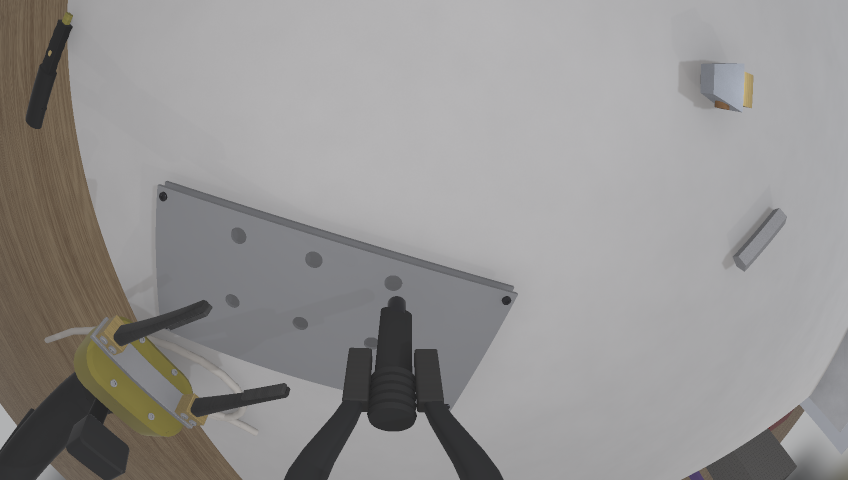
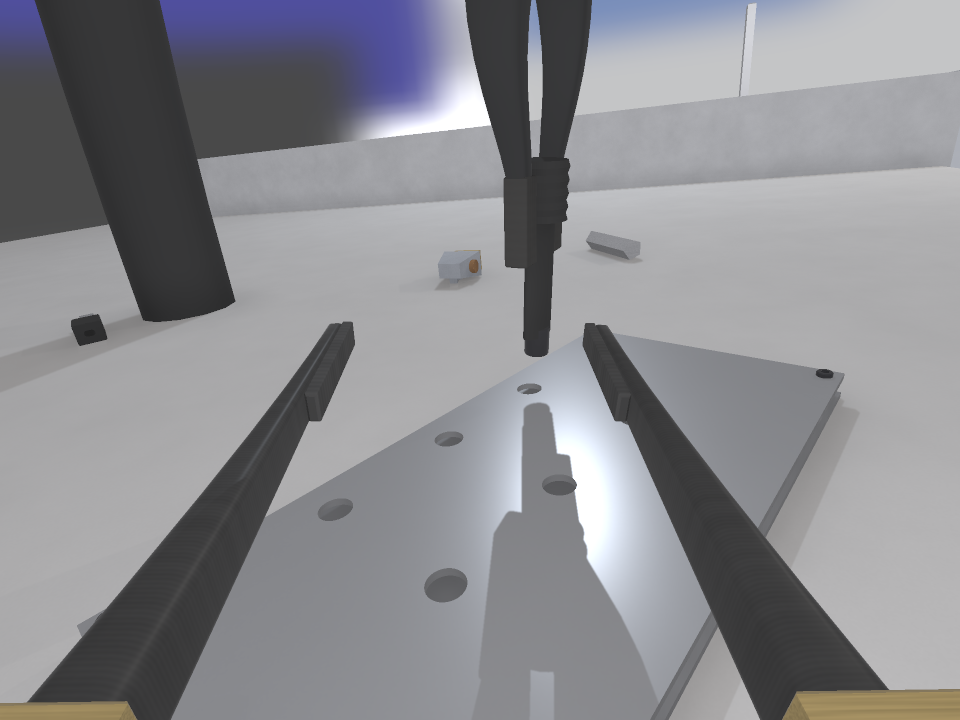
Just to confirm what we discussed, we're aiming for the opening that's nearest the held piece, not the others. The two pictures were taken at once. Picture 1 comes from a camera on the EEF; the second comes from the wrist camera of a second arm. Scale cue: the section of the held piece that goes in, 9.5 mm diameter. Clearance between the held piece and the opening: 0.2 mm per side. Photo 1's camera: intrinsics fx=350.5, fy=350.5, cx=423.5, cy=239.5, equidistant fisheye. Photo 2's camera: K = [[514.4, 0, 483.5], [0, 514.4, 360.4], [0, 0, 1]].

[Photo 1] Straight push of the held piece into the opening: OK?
Not yet. Swing the held piece's rear end 5.6 degrees to the near side, pivoting on its tip. Move the held piece 2.3 mm left and 3.0 mm to the near side. Then push it straight in.
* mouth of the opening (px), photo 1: (393, 283)
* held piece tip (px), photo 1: (396, 303)
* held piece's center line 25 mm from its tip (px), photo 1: (395, 336)
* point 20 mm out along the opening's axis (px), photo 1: (392, 303)
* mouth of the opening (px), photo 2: (529, 388)
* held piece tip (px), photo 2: (536, 352)
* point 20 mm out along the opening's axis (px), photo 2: (526, 342)
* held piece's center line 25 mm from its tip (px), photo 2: (538, 291)
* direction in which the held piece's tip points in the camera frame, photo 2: [0.01, 0.90, 0.44]
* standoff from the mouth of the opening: 15.2 mm
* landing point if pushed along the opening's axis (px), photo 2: (538, 387)
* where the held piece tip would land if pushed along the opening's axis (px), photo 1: (397, 288)
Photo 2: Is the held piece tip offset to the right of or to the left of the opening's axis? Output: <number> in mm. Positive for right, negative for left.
+3.7
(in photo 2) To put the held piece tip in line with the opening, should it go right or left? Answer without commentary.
left
